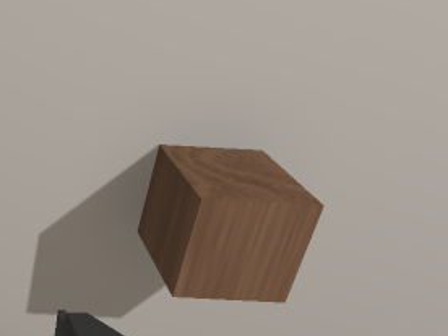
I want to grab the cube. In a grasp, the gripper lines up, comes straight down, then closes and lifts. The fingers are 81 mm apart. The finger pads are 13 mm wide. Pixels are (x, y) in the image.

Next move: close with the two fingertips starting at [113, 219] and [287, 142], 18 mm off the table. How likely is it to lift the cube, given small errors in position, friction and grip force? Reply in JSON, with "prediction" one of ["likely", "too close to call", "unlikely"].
{"prediction": "too close to call"}
